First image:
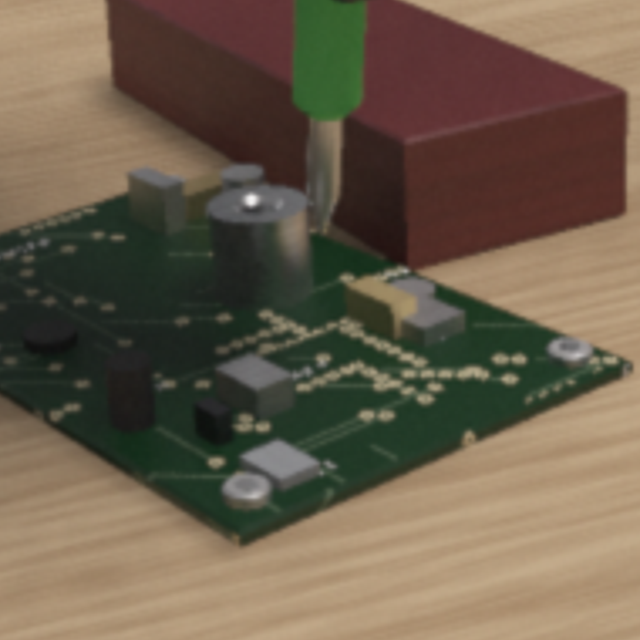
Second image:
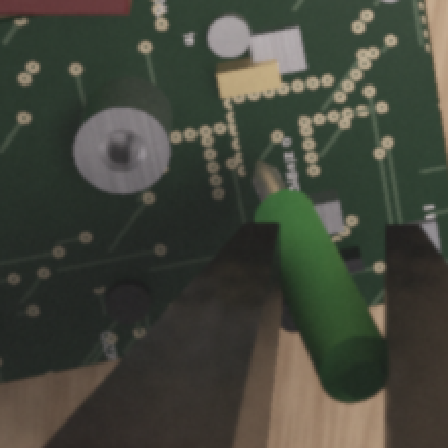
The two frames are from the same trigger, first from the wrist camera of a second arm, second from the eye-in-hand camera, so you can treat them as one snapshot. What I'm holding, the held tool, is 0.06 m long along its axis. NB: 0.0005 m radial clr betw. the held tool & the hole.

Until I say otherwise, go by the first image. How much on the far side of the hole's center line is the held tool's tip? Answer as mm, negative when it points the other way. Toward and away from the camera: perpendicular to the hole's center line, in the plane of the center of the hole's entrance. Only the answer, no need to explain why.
-19
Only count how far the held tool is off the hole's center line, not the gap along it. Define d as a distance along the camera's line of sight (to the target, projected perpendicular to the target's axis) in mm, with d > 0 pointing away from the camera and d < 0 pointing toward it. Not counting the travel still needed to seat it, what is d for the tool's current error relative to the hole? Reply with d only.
-19
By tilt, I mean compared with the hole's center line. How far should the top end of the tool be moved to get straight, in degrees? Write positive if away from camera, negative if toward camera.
+8°
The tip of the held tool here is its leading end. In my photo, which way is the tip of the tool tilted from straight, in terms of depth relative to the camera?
Away from the camera
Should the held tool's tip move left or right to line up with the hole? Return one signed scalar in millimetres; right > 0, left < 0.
-8
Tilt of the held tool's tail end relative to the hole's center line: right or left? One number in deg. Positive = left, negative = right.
-4
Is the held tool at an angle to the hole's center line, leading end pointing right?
no
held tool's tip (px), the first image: x=321, y=234
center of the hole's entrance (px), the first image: x=257, y=204
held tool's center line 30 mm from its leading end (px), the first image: x=329, y=22
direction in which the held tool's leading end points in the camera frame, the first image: [0.03, 0.87, 0.50]
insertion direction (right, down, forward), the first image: [0.09, 0.92, 0.37]
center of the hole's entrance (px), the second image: x=122, y=151
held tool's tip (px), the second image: x=258, y=162
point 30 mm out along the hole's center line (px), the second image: x=106, y=244
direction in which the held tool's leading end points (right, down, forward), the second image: [-0.29, -0.28, 0.91]
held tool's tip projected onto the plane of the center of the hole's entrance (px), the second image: x=257, y=155
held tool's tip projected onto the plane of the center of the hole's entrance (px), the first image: x=322, y=252
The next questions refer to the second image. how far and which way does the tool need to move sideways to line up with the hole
20 mm left
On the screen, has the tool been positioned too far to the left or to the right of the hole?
It has been positioned too far to the right.
